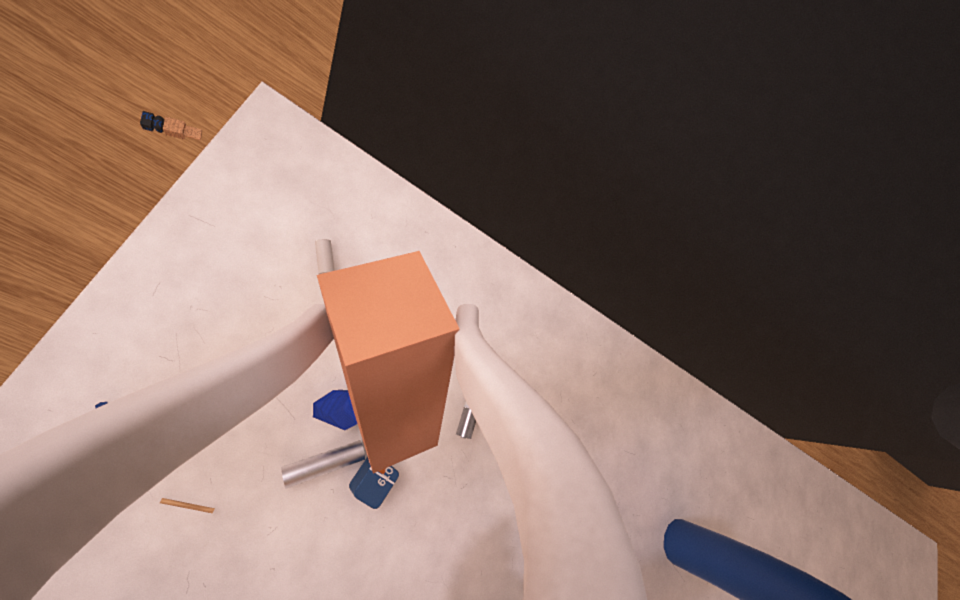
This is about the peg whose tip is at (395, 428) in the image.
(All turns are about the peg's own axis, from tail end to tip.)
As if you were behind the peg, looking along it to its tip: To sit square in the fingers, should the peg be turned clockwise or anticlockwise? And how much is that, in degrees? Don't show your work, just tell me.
Clockwise, 26 degrees
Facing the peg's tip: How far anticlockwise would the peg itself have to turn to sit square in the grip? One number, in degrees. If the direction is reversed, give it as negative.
26
